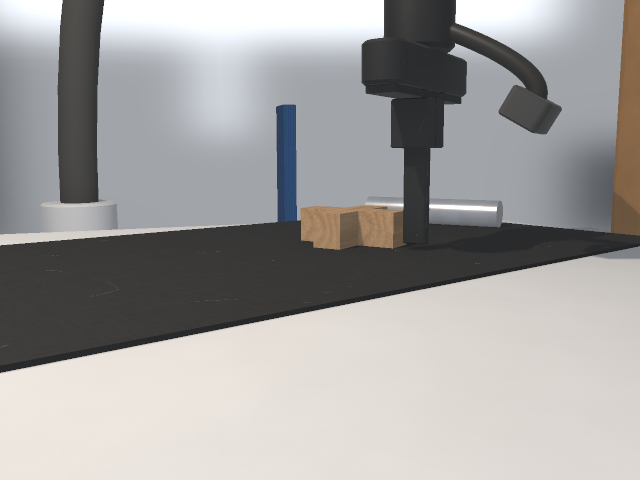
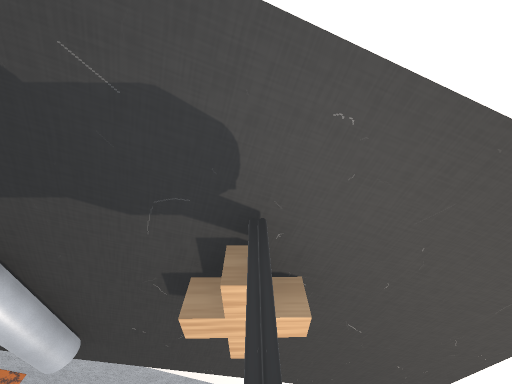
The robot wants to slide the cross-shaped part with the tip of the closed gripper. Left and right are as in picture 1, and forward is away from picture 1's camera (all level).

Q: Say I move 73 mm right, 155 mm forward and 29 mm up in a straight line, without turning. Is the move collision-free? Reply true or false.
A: true
